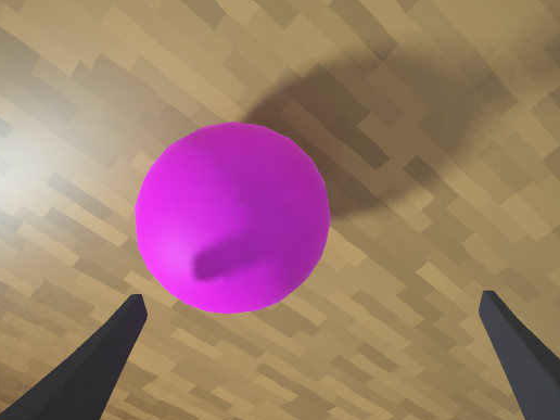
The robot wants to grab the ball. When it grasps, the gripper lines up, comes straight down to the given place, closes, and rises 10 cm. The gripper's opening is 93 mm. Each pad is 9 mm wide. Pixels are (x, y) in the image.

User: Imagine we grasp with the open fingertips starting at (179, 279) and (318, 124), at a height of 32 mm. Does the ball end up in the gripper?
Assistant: Yes
